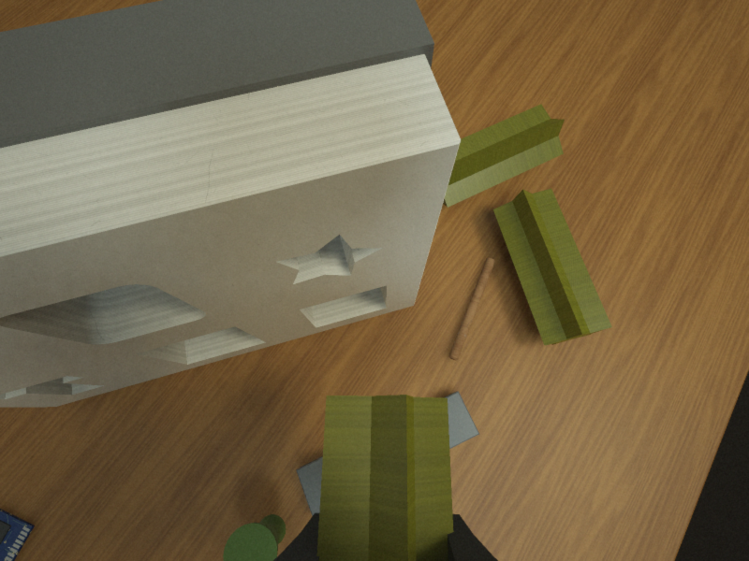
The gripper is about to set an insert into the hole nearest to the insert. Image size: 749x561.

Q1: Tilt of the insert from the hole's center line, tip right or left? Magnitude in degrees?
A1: Right, 17°
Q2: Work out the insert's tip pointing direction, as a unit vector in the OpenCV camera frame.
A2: [0.01, -0.95, 0.32]
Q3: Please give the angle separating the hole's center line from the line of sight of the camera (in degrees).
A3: 67°
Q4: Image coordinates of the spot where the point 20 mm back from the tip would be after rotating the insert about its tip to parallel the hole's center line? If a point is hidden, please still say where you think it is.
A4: (404, 470)
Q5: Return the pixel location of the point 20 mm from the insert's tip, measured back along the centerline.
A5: (383, 474)
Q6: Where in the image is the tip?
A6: (383, 397)
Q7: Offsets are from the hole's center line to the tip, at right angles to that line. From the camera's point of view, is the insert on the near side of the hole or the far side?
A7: The near side.
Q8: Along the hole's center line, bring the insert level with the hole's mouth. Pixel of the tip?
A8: (342, 249)
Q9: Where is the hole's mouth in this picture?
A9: (329, 262)
